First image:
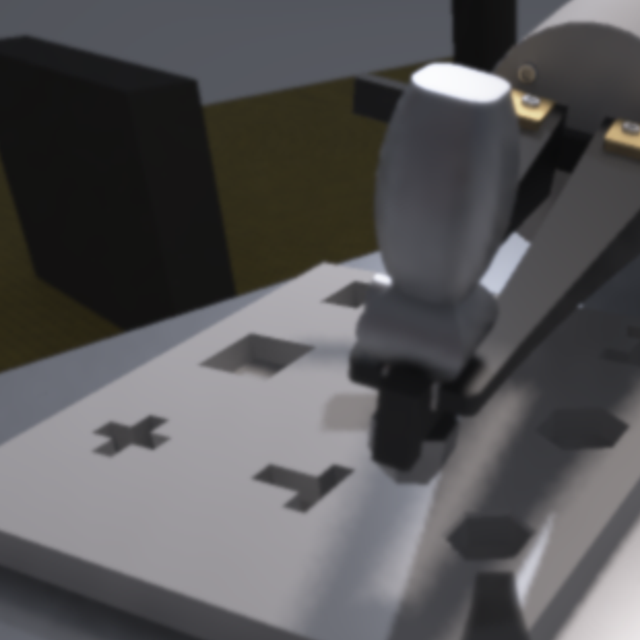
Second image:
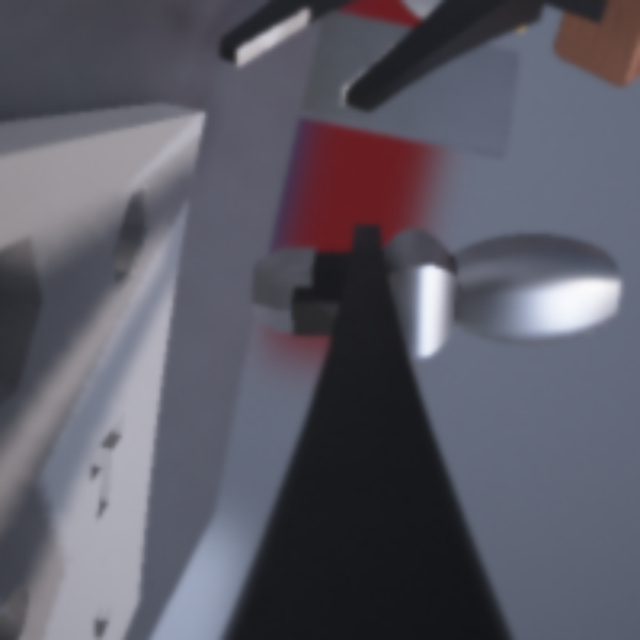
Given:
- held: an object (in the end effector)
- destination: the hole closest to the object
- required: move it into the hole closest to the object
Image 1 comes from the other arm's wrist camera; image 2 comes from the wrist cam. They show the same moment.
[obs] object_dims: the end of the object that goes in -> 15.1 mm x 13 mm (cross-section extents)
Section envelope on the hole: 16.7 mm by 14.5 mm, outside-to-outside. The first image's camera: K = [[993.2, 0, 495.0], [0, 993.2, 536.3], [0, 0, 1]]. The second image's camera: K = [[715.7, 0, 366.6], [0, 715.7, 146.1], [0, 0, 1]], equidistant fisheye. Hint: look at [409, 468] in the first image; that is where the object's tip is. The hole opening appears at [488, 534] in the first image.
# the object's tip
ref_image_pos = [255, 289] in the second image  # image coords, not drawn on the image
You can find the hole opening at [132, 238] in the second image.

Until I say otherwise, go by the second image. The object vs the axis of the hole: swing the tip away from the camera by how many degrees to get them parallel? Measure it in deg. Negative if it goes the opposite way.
-4
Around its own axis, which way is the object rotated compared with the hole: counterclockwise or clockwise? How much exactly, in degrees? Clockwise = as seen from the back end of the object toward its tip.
9° counterclockwise
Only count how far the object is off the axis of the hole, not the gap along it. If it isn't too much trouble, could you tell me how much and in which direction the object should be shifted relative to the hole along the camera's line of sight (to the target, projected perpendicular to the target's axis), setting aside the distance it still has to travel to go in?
14.9 mm toward the camera
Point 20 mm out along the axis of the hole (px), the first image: [485, 443]
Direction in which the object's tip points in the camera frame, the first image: [-0.16, 0.75, 0.64]
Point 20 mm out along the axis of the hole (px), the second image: [252, 266]
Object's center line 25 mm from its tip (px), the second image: [397, 291]
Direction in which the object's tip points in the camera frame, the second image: [-1.00, 0.00, 0.00]
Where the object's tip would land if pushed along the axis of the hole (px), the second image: [148, 264]
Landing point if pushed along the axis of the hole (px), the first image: [417, 561]
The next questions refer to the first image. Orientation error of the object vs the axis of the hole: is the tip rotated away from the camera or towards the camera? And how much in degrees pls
6° away
